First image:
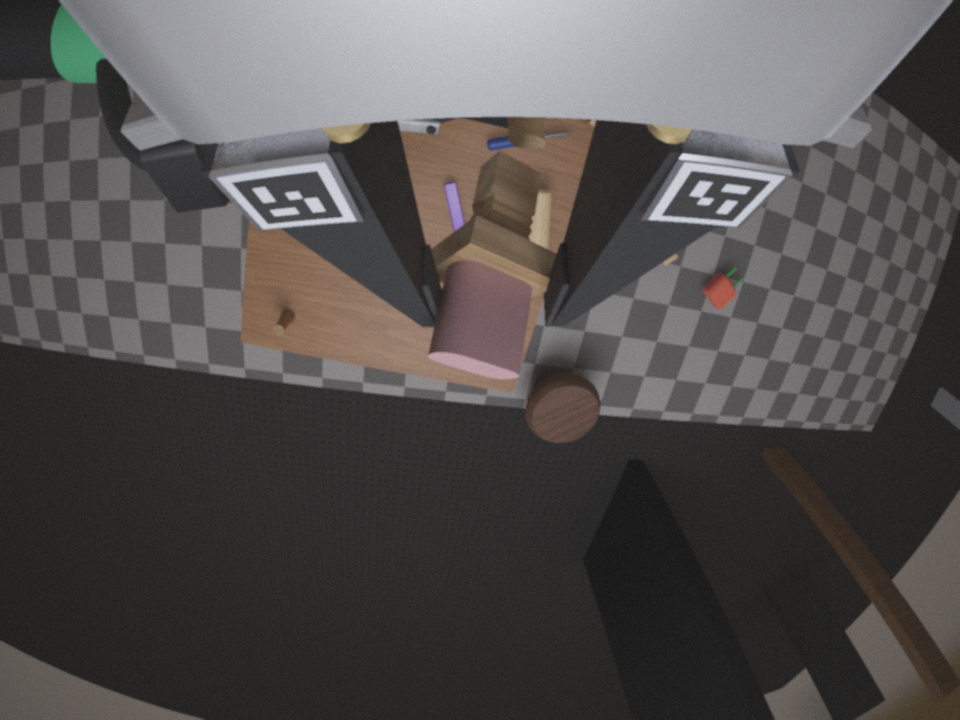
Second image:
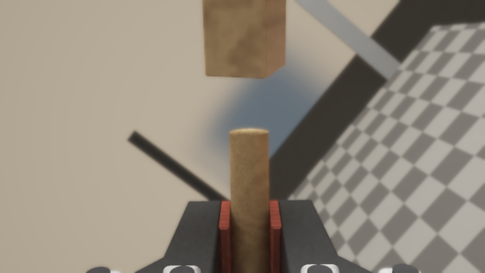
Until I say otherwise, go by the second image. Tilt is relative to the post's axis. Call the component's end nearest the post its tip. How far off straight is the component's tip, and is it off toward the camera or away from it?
11°, away from the camera
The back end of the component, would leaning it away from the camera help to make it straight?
Yes
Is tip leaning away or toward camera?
away
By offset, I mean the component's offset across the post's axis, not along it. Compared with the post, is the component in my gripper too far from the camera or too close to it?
It's too close to the camera.
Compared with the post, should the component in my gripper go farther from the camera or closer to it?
It should go farther from the camera.
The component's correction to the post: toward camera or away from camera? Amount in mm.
Away from camera, 7 mm.
